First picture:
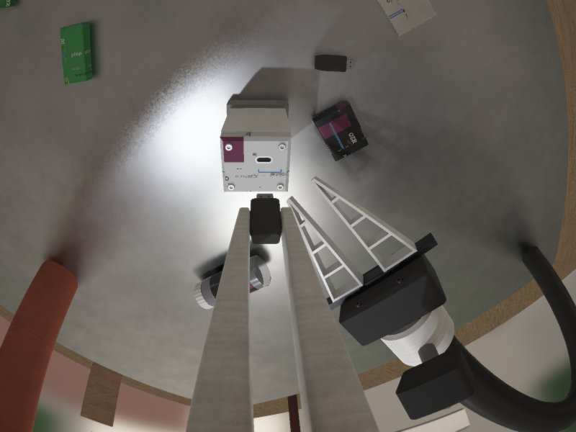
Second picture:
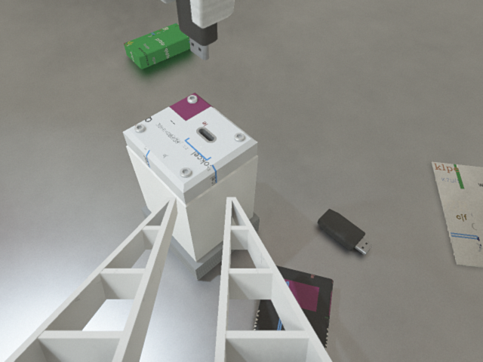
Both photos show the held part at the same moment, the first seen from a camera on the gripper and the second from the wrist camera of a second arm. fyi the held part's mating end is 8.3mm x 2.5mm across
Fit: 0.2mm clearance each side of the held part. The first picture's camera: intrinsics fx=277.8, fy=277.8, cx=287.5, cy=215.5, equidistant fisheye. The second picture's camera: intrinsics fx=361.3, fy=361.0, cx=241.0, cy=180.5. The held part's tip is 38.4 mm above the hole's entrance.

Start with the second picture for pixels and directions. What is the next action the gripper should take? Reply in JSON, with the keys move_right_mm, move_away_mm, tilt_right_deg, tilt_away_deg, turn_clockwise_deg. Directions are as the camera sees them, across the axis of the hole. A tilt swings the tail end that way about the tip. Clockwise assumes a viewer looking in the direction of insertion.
{"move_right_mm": -0.1, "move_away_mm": 0.1, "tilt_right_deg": 0, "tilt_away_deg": 0, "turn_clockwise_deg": 0}
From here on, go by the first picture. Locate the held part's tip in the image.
x=264, y=195
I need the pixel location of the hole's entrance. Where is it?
x=263, y=159
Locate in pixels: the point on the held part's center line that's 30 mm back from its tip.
x=265, y=236
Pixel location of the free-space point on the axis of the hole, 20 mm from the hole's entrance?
x=264, y=176
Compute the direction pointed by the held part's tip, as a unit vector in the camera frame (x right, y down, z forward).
[-0.08, -0.61, 0.79]
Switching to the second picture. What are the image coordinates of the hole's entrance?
x=206, y=134
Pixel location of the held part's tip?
x=199, y=54
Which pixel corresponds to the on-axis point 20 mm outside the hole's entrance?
x=203, y=97
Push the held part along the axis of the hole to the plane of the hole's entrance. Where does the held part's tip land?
x=206, y=135
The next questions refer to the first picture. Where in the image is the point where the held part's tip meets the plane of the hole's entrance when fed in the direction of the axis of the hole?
x=264, y=159
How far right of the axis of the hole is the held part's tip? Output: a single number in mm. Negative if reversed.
0.2
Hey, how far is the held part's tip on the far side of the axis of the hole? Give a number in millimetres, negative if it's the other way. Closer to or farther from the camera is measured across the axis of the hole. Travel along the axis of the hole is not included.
0.0
